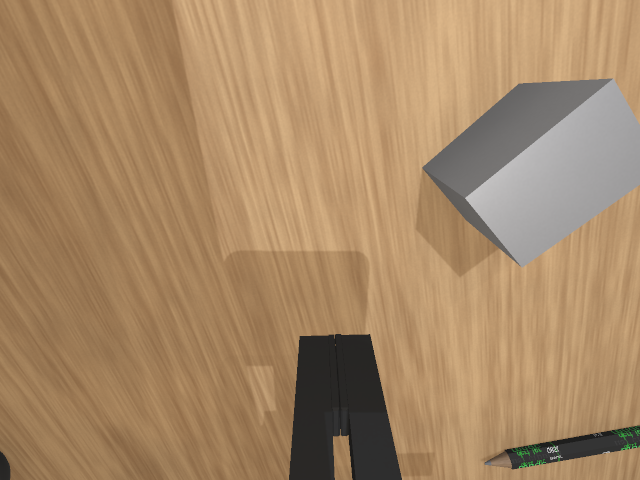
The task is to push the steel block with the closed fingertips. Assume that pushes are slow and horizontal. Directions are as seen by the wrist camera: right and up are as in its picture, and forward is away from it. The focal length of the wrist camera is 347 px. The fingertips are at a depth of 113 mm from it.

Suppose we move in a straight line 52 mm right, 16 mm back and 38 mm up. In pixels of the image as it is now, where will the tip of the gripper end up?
(522, 227)

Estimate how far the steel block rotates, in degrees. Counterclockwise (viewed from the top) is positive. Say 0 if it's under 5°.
25
